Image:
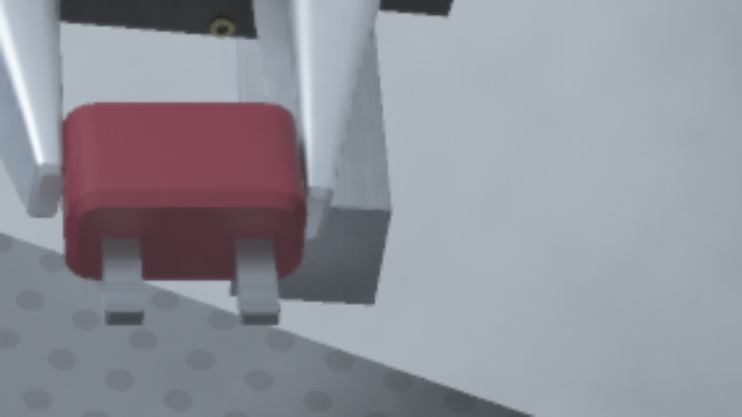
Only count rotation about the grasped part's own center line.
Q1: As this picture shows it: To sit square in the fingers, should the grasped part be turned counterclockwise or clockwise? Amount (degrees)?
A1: Clockwise, 7 degrees

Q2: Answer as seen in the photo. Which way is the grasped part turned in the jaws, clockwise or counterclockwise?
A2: Counterclockwise
